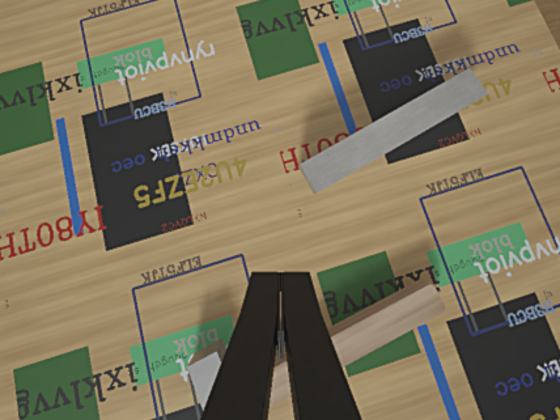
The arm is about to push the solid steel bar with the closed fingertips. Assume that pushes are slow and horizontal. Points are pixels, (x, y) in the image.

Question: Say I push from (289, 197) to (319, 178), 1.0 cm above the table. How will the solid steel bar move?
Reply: It slides along with almost no turn.
